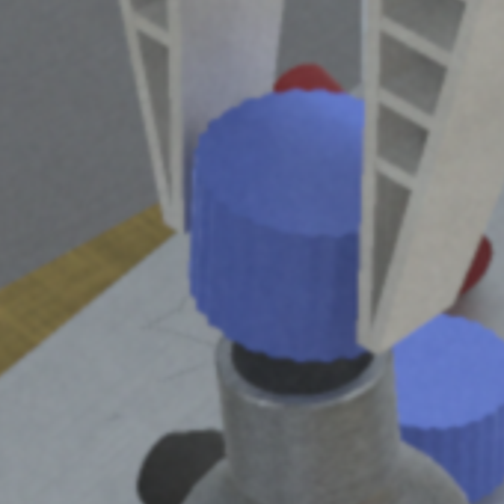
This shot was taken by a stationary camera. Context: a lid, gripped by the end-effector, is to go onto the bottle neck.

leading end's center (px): (306, 285)
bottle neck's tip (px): (303, 349)
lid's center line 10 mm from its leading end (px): (310, 223)
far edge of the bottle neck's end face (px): (298, 296)
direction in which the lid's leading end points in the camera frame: [-0.09, 0.72, 0.69]
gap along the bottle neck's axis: 14.1 mm
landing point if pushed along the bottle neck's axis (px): (314, 371)
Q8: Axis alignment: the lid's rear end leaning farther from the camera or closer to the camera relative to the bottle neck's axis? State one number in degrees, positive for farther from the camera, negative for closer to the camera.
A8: -1
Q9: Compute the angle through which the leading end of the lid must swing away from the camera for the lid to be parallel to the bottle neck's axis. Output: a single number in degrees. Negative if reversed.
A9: -1
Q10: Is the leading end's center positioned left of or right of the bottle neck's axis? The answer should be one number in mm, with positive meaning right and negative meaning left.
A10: 1.1
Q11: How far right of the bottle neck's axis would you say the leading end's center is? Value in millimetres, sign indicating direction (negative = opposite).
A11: 1.1
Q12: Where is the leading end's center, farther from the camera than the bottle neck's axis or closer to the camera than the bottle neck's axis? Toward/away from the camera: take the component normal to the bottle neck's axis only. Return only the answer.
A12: closer
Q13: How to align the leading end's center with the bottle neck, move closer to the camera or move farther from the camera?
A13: farther
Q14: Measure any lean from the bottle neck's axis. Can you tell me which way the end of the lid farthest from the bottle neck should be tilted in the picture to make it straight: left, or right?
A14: Left
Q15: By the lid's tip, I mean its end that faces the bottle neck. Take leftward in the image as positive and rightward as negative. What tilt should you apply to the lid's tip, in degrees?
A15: -8°
